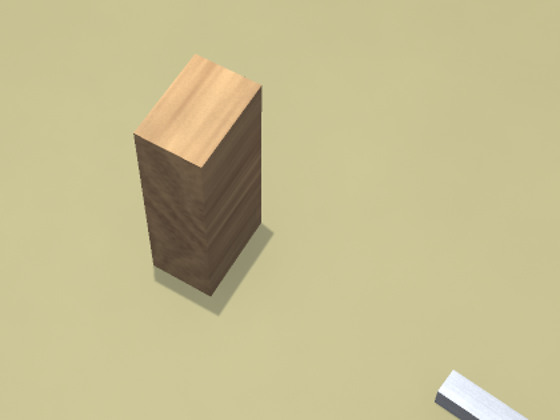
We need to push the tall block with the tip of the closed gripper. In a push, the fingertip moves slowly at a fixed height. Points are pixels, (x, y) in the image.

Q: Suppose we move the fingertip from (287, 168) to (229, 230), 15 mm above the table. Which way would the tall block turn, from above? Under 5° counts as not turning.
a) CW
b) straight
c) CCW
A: a
